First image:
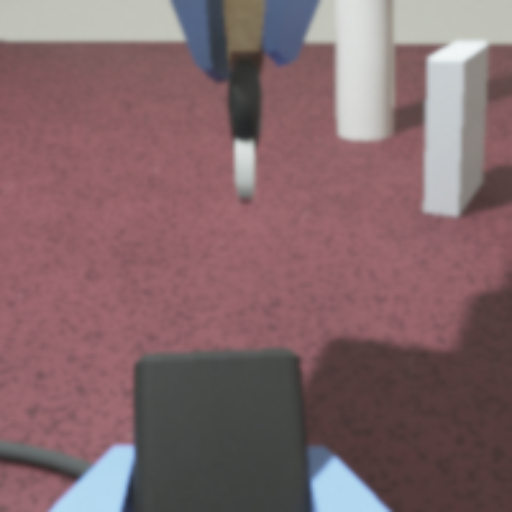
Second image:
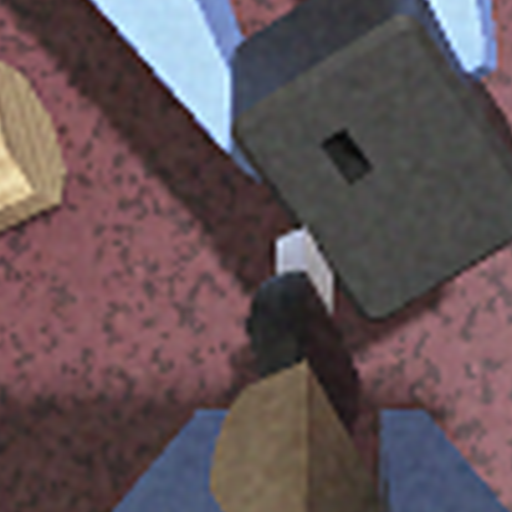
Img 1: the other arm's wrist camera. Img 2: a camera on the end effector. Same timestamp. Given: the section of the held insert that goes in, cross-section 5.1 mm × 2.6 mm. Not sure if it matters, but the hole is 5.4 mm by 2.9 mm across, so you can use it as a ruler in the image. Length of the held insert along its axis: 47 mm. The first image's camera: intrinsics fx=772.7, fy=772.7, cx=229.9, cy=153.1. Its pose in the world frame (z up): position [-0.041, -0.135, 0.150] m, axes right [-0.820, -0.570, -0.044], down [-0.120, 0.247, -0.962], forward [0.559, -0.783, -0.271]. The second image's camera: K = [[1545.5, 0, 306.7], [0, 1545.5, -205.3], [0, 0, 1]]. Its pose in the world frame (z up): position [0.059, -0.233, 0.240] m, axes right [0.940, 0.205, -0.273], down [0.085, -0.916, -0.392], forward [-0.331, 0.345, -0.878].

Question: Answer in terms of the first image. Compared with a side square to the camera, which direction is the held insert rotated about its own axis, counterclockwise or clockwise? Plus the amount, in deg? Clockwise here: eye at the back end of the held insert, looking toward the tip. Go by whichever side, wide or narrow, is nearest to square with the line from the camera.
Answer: Hard to tell from this view: probably between 31° clockwise and 4° counterclockwise. A closer look or another angle would help.

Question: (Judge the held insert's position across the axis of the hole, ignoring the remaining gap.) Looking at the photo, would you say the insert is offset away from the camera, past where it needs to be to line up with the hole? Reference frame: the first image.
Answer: No

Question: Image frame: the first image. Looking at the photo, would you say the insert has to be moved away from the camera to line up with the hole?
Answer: Yes

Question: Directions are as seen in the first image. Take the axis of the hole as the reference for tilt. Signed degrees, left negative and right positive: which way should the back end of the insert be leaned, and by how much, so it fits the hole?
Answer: -3°

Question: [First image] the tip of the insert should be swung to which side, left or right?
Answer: right

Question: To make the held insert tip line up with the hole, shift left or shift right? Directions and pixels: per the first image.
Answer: left

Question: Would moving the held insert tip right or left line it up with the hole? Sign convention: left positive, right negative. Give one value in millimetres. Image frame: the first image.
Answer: 3.2

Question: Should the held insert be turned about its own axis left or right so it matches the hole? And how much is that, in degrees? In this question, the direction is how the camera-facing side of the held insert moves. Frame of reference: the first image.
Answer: right, 7°

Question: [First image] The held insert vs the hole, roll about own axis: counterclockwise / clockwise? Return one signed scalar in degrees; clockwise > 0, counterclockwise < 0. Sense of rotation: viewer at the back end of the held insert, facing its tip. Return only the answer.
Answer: 7

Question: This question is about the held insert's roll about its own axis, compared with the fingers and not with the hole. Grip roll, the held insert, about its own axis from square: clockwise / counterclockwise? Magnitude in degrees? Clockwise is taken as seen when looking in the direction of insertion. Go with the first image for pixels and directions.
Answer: counterclockwise, 26°
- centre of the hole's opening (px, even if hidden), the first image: (231, 360)
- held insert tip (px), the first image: (245, 201)
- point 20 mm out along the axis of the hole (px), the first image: (224, 225)
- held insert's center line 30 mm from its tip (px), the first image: (245, 29)
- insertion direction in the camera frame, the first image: [0.05, 0.91, -0.41]
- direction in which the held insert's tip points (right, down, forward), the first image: [-0.01, 0.91, -0.42]
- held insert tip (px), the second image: (305, 245)
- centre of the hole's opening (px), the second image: (347, 157)
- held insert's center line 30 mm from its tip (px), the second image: (303, 491)
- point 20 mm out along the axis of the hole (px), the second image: (363, 260)
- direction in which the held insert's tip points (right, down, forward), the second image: [0.00, -0.24, 0.97]
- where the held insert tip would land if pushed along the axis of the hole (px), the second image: (296, 134)
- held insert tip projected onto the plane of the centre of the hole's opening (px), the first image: (254, 353)

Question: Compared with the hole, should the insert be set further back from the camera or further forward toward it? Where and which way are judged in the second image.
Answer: Further back

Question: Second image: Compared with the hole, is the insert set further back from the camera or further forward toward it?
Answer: Further forward

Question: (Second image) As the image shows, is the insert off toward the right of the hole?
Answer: No
